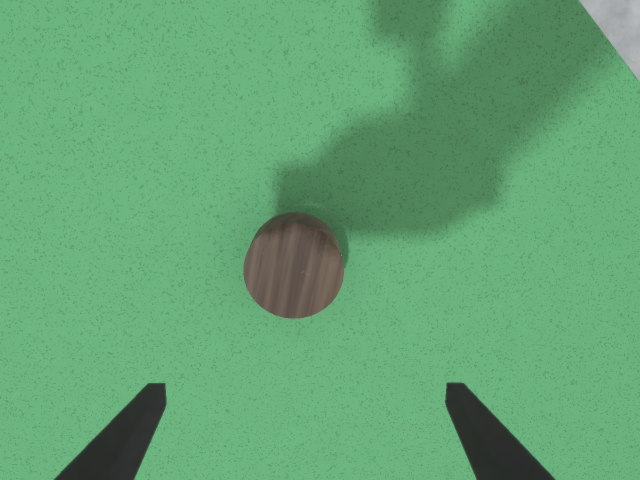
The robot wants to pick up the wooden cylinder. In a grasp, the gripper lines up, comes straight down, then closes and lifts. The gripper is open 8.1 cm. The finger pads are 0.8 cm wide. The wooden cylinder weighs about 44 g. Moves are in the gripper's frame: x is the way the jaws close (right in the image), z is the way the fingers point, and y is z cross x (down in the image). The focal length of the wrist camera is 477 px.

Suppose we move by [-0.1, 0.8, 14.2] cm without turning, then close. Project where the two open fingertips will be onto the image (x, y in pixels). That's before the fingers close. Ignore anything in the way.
[236, 266] and [375, 266]

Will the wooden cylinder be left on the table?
No

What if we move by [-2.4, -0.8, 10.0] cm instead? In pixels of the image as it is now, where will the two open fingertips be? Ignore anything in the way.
[173, 261] and [340, 262]
